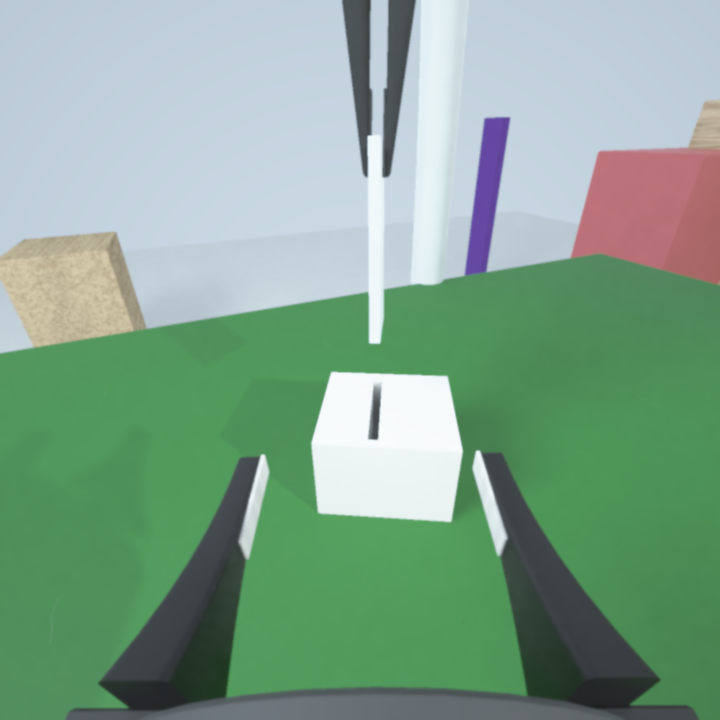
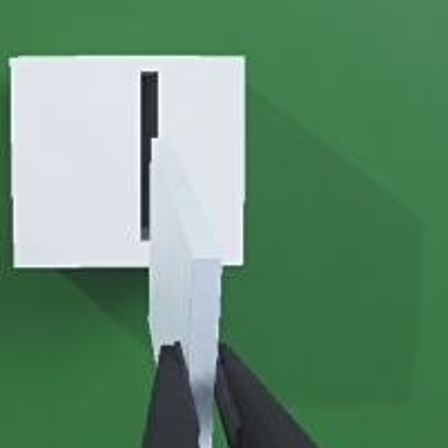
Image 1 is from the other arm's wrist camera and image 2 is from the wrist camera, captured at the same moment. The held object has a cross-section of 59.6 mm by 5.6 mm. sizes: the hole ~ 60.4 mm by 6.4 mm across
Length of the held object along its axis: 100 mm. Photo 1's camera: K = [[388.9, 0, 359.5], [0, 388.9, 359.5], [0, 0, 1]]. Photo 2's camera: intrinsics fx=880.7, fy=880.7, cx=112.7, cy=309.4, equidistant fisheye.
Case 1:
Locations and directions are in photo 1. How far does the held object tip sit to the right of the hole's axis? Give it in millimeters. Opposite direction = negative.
0.5
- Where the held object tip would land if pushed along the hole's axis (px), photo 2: (150, 215)
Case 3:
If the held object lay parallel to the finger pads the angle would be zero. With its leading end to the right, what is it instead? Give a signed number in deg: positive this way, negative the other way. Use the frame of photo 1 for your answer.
1.1
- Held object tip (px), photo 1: (377, 329)
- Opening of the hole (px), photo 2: (149, 156)
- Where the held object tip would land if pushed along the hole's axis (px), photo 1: (376, 388)
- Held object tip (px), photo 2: (159, 232)
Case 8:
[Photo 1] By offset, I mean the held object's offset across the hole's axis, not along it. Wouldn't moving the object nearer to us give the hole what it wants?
Yes
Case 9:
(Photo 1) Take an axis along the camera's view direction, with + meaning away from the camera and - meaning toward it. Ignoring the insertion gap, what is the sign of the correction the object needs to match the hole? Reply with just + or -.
-
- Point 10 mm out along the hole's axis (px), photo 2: (151, 158)
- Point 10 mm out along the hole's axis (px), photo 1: (375, 394)
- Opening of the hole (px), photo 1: (375, 407)
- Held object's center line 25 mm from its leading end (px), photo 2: (166, 261)
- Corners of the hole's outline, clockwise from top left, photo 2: (140, 71), (158, 71), (158, 241), (140, 241)
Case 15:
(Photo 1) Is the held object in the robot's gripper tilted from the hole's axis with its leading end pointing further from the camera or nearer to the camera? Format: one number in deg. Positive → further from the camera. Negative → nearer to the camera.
-11.2
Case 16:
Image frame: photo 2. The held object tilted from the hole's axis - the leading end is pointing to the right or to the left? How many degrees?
Left, 1.2°
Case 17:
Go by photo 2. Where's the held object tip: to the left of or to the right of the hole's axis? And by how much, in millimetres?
Right, 0.5 mm
